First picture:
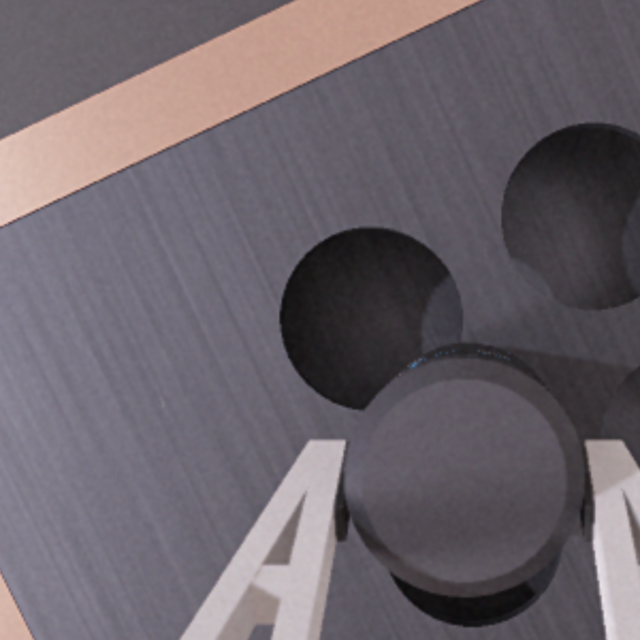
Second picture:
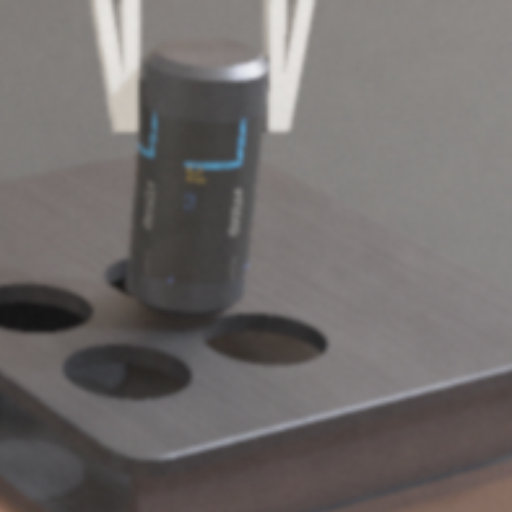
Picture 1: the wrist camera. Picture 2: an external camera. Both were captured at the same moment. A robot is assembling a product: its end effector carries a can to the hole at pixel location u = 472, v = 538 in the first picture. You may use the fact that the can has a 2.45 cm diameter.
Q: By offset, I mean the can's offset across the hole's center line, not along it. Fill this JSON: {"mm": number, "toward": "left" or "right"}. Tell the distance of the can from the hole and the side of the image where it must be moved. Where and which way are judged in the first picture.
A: {"mm": 0.6, "toward": "right"}

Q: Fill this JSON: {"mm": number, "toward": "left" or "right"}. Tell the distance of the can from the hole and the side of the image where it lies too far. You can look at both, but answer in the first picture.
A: {"mm": 0.6, "toward": "left"}

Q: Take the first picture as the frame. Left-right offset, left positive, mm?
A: 0.6 mm

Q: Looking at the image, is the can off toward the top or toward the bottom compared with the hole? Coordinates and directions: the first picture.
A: It's off toward the top of the image.

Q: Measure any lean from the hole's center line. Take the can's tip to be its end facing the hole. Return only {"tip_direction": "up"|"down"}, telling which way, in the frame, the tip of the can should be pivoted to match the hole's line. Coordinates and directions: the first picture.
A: {"tip_direction": "down"}
